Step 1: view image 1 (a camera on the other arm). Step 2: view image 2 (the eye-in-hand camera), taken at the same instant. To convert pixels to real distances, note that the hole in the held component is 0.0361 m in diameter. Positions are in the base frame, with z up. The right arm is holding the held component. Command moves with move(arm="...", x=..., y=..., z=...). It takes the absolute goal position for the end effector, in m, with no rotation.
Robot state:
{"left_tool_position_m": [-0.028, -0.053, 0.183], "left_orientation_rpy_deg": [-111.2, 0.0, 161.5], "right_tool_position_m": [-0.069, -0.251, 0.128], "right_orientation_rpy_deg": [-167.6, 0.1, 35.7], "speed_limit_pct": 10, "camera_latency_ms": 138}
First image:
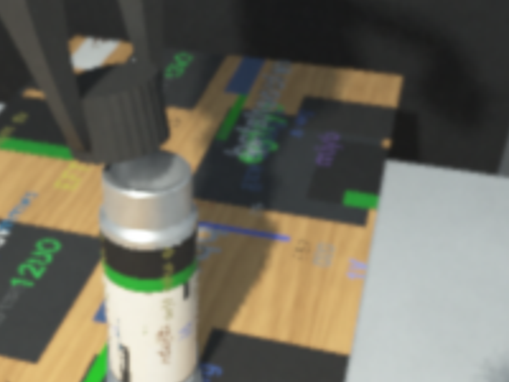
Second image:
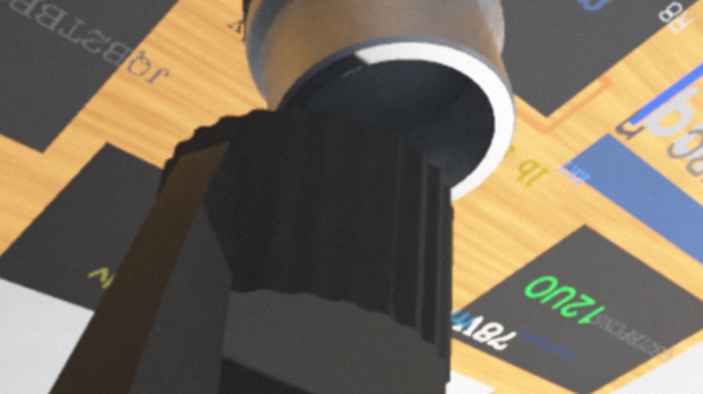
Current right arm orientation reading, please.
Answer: [-167.6, 0.1, 35.7]
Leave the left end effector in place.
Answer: move(arm="left", x=-0.028, y=-0.053, z=0.183)
